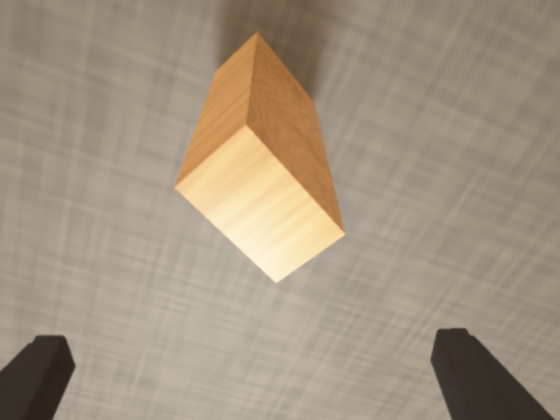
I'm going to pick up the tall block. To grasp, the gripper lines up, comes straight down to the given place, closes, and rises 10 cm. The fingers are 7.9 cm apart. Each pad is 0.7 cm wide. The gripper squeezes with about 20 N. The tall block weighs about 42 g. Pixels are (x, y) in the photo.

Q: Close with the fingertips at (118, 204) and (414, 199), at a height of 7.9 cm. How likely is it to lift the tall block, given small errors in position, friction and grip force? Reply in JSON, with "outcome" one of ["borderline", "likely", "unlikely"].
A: {"outcome": "borderline"}
